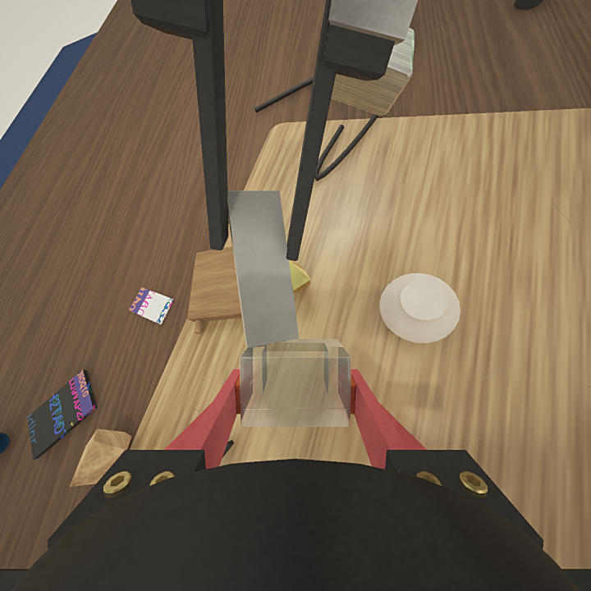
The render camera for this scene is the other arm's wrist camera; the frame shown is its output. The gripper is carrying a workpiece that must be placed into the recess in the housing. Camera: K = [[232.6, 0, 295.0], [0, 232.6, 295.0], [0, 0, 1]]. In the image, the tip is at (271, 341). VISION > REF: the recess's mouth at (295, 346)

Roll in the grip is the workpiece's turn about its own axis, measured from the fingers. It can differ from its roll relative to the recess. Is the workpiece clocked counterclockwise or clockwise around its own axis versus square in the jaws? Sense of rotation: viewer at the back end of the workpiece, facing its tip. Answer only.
Counterclockwise

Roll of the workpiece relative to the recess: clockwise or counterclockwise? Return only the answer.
Counterclockwise

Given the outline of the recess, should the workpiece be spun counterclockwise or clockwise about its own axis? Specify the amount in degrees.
Clockwise, 17°

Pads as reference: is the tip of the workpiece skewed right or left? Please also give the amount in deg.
Right, 14°

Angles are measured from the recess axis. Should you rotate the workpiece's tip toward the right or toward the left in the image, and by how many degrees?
Toward the left, 7°

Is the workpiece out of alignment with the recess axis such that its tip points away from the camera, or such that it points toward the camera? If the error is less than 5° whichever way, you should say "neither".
neither

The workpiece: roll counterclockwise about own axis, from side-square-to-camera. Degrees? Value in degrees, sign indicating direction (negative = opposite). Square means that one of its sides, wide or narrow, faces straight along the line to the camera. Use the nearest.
9

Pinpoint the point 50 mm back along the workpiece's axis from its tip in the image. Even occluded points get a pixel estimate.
(254, 214)

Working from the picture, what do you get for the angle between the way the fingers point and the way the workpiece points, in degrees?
44°

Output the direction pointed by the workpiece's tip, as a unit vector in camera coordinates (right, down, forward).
[0.13, 0.99, 0.02]

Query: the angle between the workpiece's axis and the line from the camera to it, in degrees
79°

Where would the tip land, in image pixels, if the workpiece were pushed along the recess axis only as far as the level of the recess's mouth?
(271, 346)
